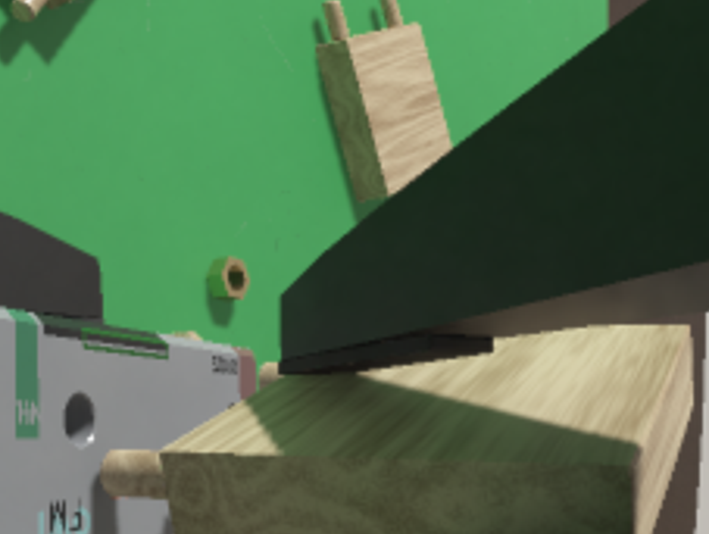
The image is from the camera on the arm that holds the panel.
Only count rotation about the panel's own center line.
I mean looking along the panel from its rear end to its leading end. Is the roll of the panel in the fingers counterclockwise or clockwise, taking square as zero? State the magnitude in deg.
Counterclockwise, 18.8°
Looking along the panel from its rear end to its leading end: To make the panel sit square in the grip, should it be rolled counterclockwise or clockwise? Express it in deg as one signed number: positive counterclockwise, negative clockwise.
-18.8
